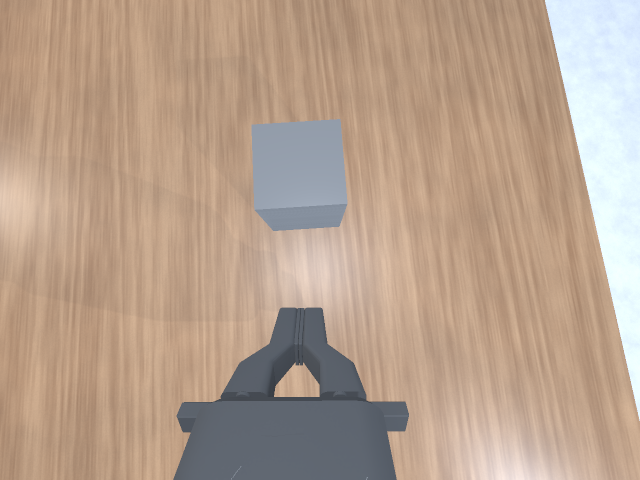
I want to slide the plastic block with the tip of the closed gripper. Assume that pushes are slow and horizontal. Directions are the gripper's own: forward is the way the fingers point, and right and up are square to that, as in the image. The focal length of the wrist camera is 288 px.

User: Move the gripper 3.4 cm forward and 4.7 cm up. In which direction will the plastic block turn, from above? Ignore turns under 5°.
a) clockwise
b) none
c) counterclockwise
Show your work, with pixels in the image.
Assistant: The push goes from (301, 318) to (302, 215).
In the image, it goes mostly up.
The center of mass is at (302, 183). Projected to the push's height, it's at (303, 191).
The push's line passes through the center of mass.
Pushing up, through the center of mass, slides it with almost no turn.
Answer: b
